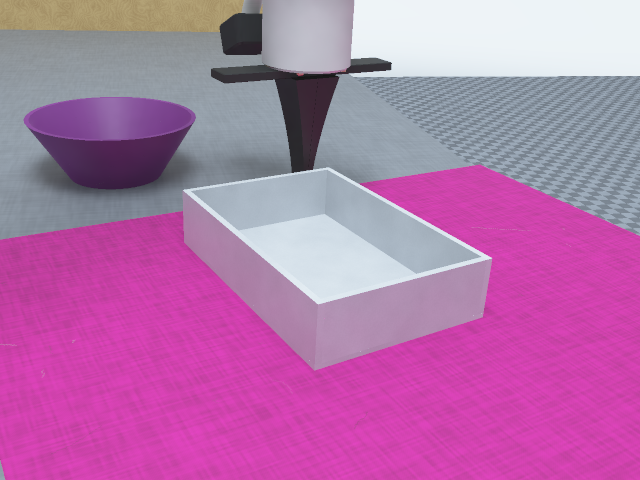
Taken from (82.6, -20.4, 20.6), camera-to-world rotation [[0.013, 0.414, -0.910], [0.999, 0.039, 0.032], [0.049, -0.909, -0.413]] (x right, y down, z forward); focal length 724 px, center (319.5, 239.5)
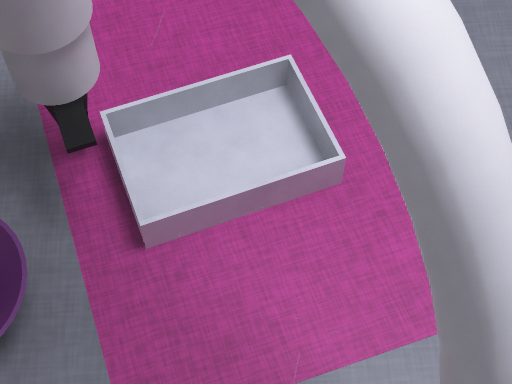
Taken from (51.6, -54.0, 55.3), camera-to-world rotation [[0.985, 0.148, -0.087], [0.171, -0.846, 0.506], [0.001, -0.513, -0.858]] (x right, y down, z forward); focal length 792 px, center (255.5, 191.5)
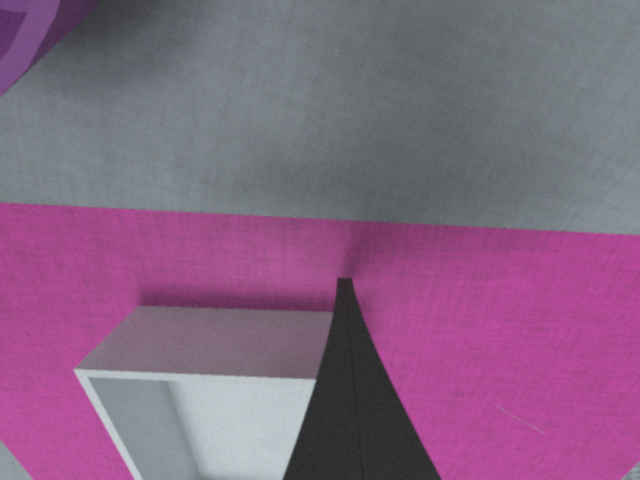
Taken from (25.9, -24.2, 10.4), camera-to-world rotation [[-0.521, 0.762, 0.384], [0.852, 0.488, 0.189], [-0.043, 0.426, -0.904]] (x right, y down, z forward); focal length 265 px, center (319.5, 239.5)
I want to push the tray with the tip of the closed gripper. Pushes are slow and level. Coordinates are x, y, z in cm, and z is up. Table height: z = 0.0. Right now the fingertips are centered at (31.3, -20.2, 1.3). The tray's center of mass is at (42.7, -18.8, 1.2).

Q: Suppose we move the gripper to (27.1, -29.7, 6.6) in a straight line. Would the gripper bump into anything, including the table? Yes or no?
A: No
